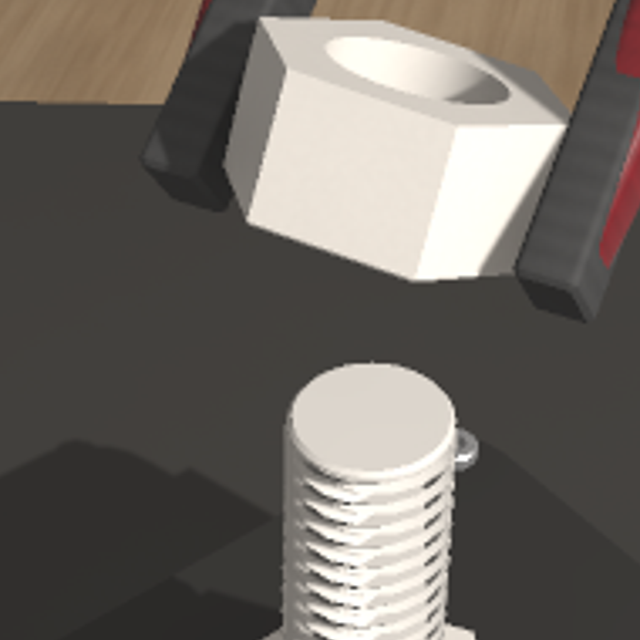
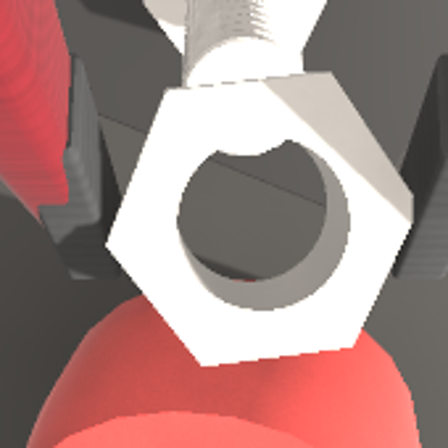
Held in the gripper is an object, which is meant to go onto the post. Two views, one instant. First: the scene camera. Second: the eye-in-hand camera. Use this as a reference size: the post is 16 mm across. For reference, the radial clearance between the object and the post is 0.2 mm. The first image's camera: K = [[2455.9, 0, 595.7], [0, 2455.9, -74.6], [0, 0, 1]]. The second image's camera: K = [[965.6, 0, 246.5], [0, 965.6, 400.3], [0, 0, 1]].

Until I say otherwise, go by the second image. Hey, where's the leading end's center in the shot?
(251, 206)

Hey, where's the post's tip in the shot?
(243, 100)

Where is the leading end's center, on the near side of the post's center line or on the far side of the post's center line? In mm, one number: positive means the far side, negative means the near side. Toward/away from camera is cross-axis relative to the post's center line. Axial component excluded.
1

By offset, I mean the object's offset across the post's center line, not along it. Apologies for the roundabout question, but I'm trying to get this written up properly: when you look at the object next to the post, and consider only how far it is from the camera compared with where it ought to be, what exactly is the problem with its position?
It's too far from the camera

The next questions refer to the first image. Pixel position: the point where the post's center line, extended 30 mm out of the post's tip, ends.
(382, 149)

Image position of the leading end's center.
(377, 218)

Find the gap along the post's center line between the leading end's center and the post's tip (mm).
24 mm

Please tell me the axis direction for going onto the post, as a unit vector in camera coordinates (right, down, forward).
[-0.08, 0.86, 0.51]

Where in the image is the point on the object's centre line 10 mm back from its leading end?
(407, 109)

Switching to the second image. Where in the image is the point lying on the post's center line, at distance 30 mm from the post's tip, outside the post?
(249, 229)

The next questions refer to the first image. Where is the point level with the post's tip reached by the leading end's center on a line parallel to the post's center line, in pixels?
(369, 424)

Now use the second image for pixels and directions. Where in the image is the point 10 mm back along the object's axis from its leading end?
(260, 220)

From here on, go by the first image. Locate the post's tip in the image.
(371, 415)

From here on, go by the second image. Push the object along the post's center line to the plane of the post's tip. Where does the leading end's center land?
(246, 108)

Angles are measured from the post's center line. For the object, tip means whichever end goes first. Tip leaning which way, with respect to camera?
Away from the camera.

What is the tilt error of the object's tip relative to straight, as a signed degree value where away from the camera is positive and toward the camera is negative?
+23°

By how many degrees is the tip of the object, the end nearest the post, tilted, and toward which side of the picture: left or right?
5° to the left

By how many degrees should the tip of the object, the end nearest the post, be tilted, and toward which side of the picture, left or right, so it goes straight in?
5° to the right
